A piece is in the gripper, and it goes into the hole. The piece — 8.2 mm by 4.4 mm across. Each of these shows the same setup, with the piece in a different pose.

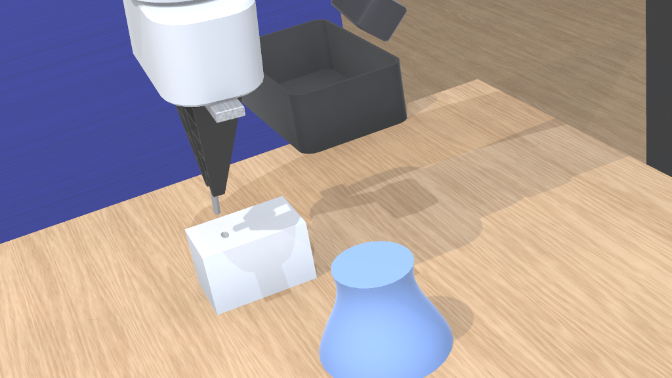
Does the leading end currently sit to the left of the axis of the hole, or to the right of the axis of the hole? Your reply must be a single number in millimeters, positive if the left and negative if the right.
1.4
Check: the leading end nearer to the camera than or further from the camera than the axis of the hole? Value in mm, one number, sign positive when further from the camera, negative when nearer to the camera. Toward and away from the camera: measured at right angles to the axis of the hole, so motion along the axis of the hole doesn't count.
-0.2

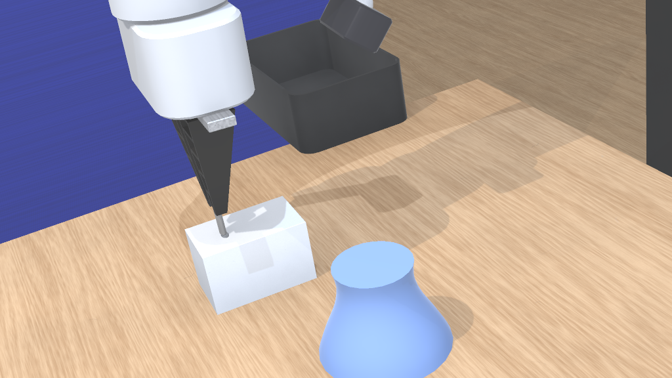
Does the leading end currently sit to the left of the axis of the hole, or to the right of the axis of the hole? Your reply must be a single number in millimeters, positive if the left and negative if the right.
0.8
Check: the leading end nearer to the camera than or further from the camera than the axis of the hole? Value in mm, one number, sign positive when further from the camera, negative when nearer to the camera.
2.0

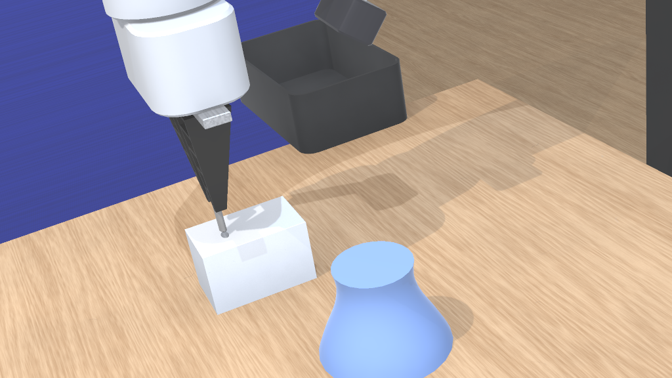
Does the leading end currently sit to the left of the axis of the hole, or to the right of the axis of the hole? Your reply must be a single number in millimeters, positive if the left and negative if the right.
0.4
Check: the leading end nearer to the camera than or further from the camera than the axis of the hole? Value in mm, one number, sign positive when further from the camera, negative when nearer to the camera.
1.6

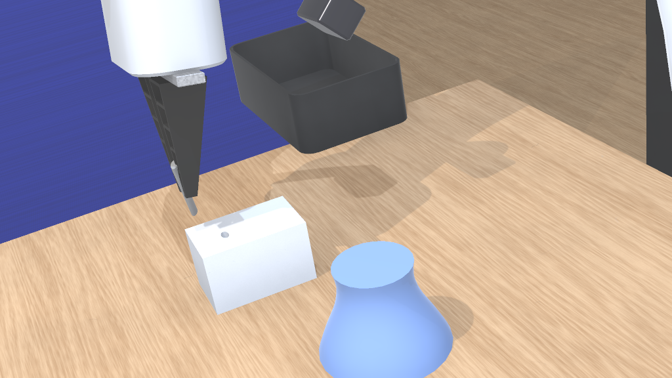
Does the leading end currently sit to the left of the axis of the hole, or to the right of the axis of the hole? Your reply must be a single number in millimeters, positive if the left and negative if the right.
15.3
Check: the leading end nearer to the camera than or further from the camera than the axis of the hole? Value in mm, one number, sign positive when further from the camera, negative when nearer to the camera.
17.9

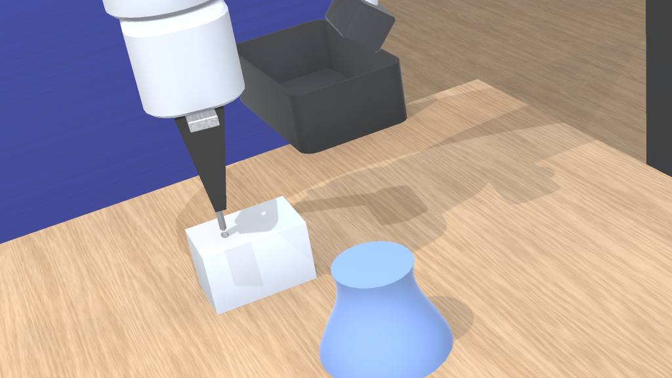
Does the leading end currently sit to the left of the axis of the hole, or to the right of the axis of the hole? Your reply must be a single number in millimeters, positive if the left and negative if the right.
0.1
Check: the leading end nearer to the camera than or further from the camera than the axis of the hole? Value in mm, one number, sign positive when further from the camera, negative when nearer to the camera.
0.0

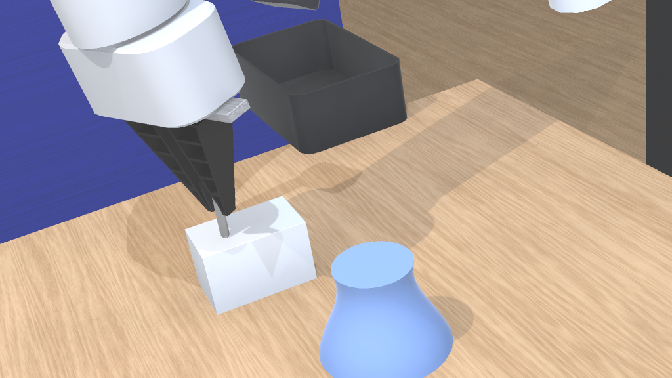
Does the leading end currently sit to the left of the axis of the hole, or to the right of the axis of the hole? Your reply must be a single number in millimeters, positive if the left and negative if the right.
-0.1
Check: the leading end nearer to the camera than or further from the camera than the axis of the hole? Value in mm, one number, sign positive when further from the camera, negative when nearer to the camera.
-1.4

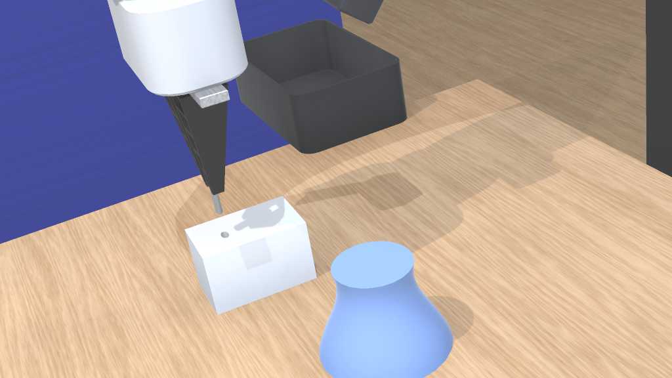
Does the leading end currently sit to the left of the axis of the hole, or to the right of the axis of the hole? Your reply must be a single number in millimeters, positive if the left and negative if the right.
0.0
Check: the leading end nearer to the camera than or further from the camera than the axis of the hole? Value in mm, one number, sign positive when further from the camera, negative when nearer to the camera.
0.0

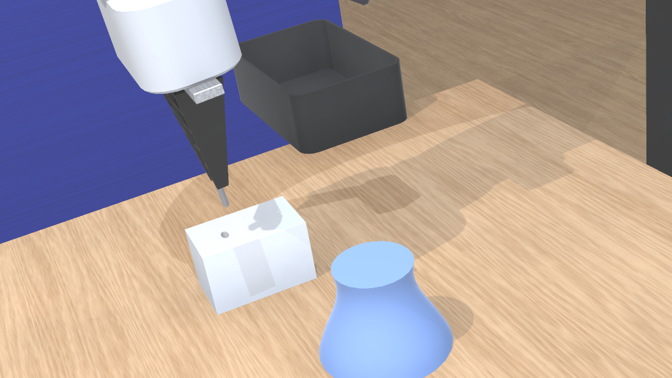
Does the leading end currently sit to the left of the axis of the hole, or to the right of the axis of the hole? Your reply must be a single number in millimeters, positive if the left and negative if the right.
-5.2
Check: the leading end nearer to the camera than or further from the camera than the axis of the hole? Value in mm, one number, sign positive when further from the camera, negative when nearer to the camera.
-5.7
